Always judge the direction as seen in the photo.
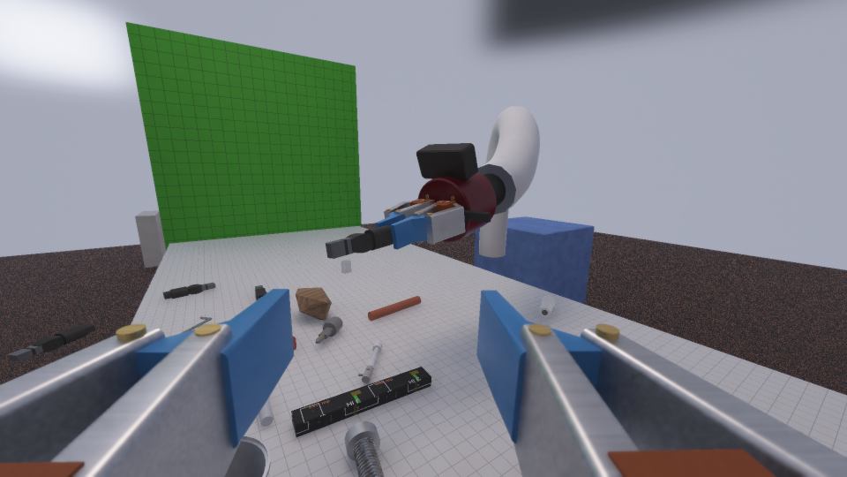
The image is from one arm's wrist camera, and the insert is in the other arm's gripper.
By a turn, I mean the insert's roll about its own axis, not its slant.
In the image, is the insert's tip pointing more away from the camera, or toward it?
toward

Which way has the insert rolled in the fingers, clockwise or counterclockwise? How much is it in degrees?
counterclockwise, 6°
